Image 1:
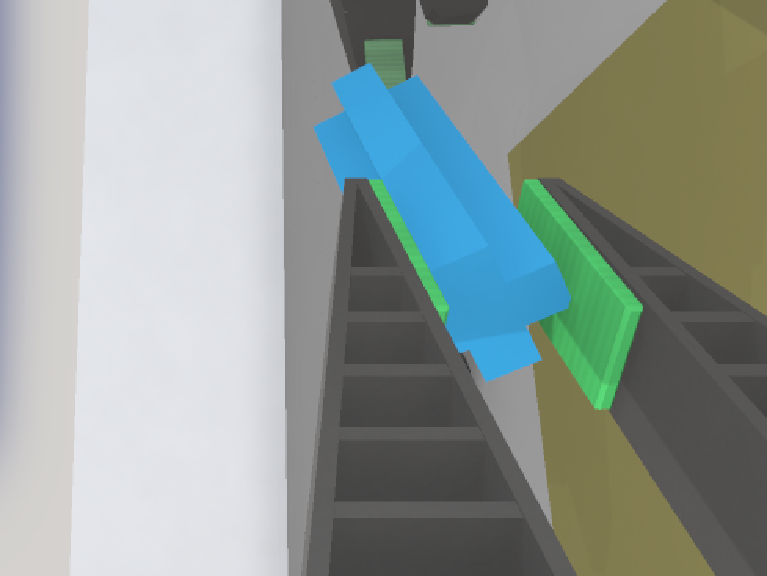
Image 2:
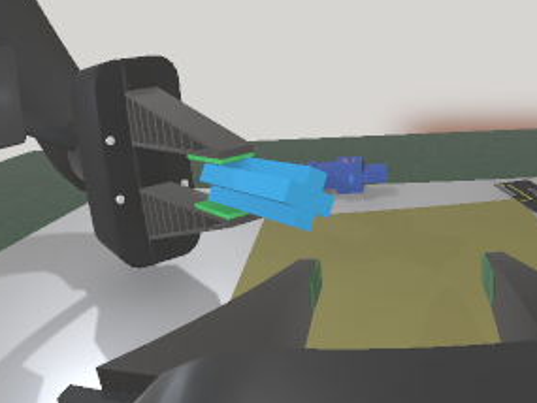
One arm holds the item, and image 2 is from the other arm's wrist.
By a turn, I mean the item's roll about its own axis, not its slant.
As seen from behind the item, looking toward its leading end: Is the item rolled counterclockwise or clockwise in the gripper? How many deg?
counterclockwise, 30°
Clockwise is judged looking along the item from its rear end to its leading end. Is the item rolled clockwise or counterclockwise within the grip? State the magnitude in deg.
counterclockwise, 30°
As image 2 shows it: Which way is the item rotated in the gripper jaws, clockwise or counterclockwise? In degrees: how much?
clockwise, 30°
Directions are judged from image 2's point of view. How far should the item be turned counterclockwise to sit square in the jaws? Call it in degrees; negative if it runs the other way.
+30
